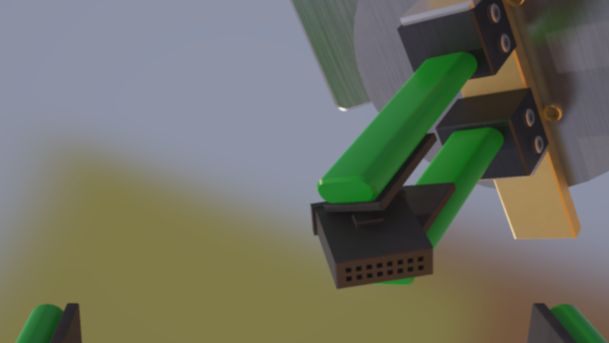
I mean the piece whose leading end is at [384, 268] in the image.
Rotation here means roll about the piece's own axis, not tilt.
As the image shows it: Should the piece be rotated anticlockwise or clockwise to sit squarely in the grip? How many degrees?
18° anticlockwise
